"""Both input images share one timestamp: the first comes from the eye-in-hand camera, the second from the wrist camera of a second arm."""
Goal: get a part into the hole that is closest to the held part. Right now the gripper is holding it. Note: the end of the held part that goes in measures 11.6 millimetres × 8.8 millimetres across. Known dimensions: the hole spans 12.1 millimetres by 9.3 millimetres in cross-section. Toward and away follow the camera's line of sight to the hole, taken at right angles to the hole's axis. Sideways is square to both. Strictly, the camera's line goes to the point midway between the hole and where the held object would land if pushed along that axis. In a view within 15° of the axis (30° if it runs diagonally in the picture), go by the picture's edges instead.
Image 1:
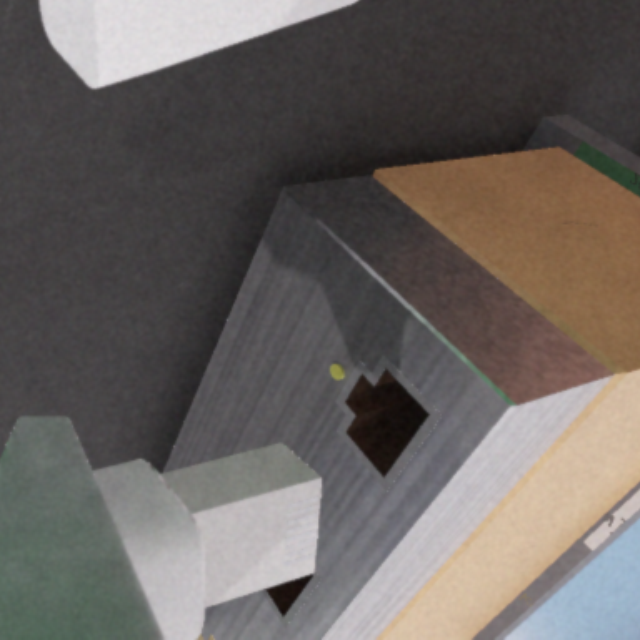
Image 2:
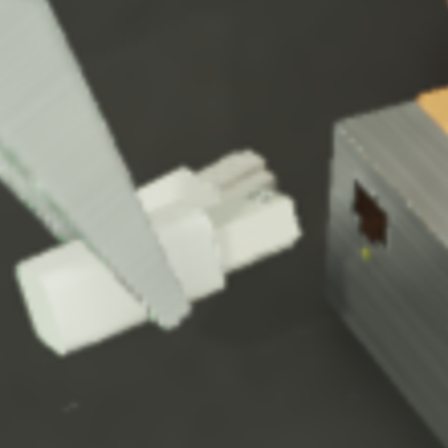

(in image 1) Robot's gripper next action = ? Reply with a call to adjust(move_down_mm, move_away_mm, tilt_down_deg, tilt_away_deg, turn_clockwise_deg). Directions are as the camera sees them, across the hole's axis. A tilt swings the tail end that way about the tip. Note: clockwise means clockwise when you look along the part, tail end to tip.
adjust(-5.4, 2.5, 2, -6, 22)

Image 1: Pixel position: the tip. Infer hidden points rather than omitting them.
(299, 506)

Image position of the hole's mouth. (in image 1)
(385, 423)

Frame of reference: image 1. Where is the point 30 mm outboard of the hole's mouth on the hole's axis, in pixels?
(173, 487)

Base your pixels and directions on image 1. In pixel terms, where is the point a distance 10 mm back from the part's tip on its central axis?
(215, 530)

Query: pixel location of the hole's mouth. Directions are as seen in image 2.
(370, 213)

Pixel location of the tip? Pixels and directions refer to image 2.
(279, 210)

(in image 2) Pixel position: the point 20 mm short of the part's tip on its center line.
(174, 254)

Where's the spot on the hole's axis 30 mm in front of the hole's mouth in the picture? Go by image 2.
(213, 257)

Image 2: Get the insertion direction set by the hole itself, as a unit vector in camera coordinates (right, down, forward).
[0.91, -0.30, 0.30]

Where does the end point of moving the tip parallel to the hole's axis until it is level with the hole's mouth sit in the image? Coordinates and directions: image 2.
(373, 184)

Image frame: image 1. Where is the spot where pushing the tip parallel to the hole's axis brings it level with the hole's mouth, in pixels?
(421, 464)

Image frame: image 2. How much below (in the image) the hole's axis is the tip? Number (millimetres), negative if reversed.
-4.6

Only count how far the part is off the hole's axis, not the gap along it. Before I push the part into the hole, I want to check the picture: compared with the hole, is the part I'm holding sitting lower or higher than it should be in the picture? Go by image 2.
higher
